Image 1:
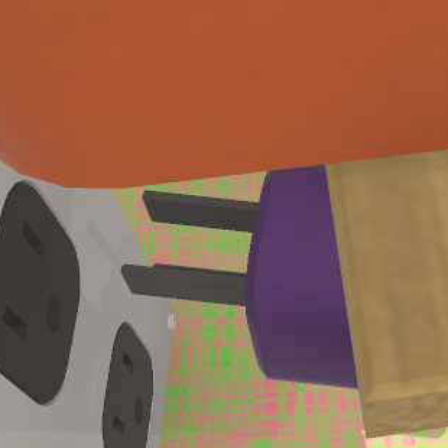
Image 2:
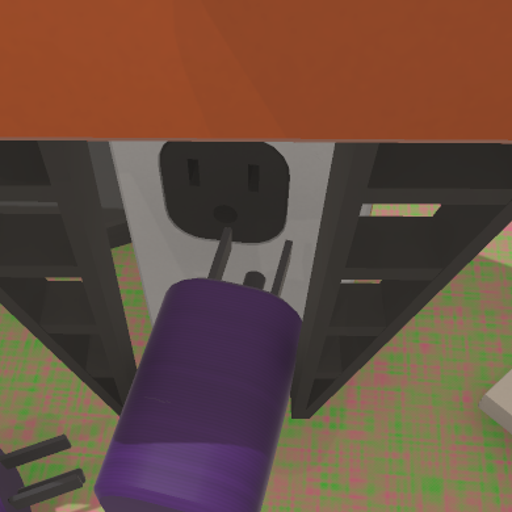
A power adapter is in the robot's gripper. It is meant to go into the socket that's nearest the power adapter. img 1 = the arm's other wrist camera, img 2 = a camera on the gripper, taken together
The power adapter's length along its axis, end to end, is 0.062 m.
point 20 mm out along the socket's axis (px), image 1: [178, 298]
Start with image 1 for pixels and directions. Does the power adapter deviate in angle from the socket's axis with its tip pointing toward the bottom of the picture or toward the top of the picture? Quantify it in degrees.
6° up
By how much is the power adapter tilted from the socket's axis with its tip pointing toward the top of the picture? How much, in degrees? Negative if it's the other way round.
+6
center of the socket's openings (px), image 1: [39, 296]
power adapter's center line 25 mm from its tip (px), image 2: [227, 357]
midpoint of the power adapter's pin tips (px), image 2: [257, 259]
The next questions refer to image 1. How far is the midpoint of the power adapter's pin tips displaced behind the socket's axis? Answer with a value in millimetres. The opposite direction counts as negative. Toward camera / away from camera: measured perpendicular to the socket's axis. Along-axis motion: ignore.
+8.6
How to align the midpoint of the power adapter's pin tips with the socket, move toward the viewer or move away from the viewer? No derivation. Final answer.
toward
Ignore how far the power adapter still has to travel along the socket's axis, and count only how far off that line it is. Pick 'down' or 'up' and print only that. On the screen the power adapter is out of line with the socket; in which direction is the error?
up
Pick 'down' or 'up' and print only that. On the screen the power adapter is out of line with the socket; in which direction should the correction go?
down
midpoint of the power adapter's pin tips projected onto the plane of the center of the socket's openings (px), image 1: [62, 258]
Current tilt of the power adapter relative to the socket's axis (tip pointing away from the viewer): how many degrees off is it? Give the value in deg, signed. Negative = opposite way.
+1
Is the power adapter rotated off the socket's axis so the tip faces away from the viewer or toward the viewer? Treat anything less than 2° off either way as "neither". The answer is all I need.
neither
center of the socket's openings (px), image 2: [224, 194]
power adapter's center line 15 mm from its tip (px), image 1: [241, 269]
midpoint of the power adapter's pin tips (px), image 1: [144, 259]
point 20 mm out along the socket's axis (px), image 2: [208, 266]
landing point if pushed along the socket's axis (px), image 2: [265, 215]
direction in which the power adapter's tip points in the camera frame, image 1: [-0.99, -0.11, 0.02]
